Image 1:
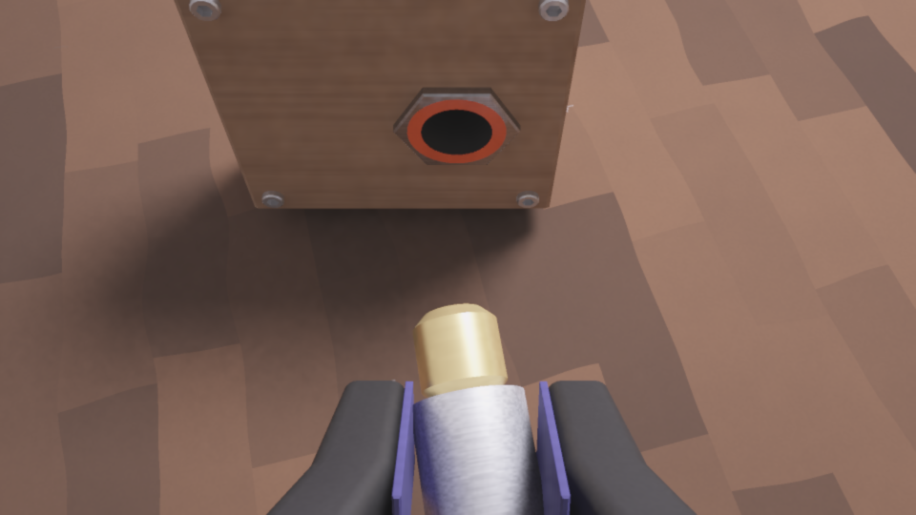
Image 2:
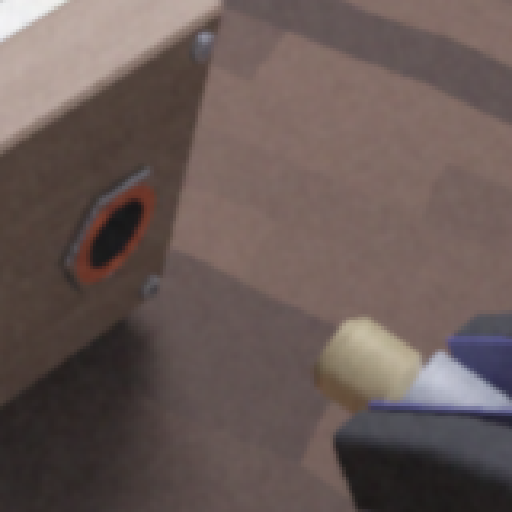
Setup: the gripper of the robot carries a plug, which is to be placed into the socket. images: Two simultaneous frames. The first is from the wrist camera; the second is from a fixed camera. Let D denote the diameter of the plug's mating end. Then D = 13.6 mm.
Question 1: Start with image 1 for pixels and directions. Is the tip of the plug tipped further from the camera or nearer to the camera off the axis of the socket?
nearer
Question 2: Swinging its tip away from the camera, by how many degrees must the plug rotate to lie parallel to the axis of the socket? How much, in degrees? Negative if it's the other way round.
10
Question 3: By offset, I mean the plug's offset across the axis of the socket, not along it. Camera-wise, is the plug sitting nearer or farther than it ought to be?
nearer
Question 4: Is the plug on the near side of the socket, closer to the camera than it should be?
Yes
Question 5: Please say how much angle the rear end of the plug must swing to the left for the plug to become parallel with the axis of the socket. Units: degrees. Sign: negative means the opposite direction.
9
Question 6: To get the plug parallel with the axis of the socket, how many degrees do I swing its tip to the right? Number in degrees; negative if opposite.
9
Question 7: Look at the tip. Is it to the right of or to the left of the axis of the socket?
left
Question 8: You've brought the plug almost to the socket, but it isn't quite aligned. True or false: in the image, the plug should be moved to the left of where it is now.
False
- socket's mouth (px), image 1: (456, 132)
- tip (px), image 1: (452, 313)
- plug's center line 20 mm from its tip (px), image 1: (473, 438)
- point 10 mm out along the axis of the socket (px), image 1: (456, 173)
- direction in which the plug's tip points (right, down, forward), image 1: [-0.16, -0.93, 0.34]
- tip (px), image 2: (330, 345)
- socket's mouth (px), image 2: (115, 234)
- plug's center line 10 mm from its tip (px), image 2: (383, 382)
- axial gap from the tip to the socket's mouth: 44.3 mm
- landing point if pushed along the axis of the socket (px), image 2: (120, 197)
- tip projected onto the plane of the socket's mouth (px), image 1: (453, 102)
